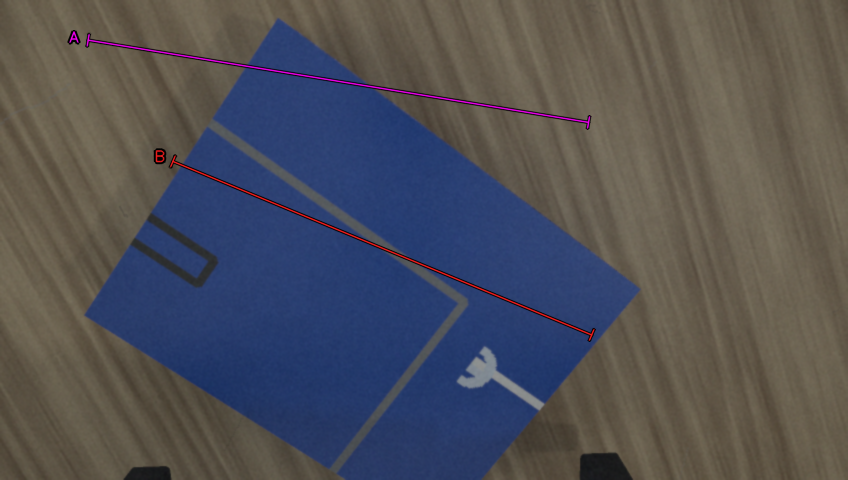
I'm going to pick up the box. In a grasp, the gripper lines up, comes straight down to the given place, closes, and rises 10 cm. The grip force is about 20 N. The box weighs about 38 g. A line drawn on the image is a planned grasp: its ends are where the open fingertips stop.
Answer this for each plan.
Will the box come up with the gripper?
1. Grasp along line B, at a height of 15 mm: Yes.
